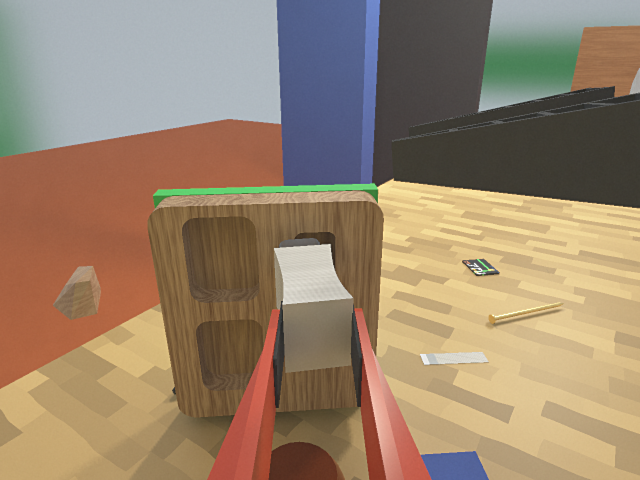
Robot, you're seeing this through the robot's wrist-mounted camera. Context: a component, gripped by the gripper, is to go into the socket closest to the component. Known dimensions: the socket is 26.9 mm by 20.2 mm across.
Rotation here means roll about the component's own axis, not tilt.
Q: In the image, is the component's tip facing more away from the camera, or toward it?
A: away
